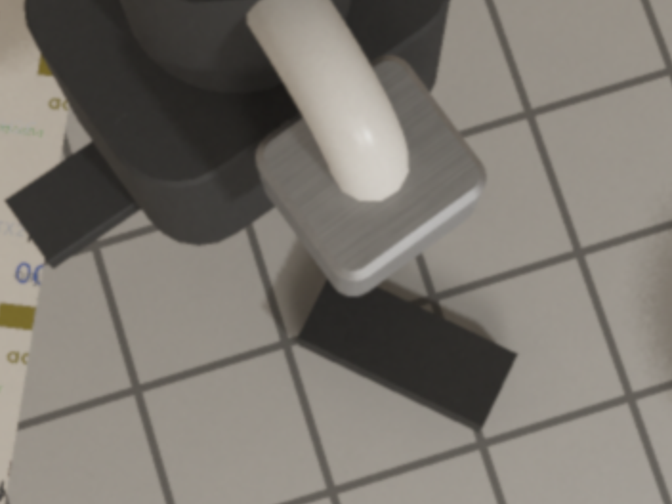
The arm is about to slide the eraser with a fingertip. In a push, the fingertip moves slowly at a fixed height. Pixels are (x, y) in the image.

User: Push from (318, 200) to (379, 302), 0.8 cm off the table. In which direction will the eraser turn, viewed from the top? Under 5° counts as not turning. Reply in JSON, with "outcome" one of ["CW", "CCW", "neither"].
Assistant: {"outcome": "CCW"}
